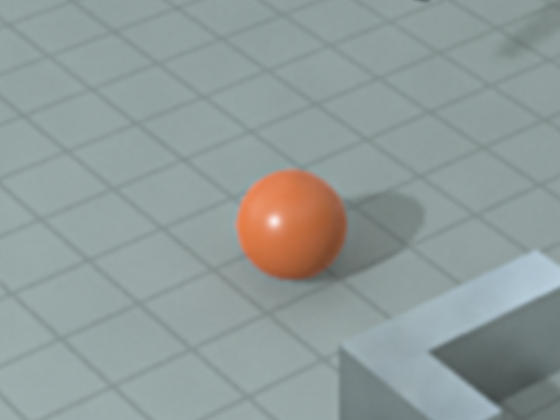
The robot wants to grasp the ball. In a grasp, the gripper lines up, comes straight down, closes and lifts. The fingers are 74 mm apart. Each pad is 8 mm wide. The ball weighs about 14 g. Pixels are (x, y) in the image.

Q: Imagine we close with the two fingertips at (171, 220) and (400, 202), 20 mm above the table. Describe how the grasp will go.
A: It's held firmly, and lifts cleanly.
